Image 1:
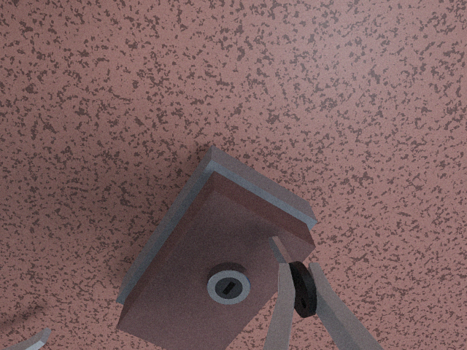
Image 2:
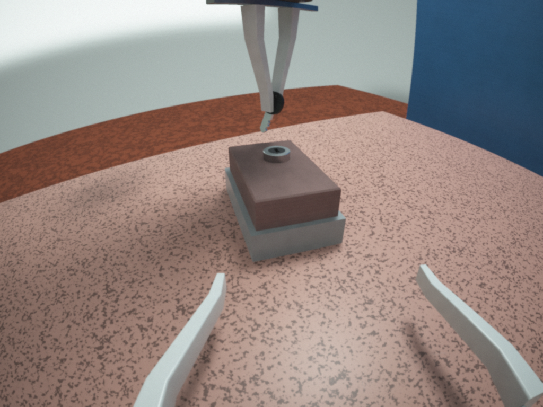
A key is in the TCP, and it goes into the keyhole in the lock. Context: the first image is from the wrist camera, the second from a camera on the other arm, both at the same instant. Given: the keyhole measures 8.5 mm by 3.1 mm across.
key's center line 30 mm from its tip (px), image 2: (273, 101)
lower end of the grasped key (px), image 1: (271, 238)

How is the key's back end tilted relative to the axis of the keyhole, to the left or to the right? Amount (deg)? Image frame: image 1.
right, 15.1 degrees
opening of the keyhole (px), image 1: (228, 288)
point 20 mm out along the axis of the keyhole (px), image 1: (230, 318)
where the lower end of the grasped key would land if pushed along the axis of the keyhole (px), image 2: (263, 136)

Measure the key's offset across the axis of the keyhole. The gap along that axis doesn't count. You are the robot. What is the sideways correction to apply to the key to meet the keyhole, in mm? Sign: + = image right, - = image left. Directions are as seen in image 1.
-23.1 mm
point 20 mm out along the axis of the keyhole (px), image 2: (276, 127)

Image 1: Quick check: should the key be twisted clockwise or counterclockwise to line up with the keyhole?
clockwise

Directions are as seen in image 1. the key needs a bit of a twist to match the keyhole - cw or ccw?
cw
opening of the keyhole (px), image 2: (276, 150)
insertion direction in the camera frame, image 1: [-0.02, -0.42, 0.91]
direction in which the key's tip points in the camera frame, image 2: [-0.33, 0.85, 0.41]

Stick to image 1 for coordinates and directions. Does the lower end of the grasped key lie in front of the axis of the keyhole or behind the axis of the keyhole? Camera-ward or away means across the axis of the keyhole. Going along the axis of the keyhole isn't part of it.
in front
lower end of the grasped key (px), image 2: (262, 132)
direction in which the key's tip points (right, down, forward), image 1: [-0.31, -0.56, 0.77]

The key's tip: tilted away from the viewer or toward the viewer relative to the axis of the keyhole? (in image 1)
toward

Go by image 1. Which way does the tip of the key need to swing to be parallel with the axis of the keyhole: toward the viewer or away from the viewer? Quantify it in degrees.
away, 13.5 degrees
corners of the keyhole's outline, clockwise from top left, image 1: (230, 281), (236, 283), (226, 295), (221, 292)
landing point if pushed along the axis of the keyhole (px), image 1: (270, 233)
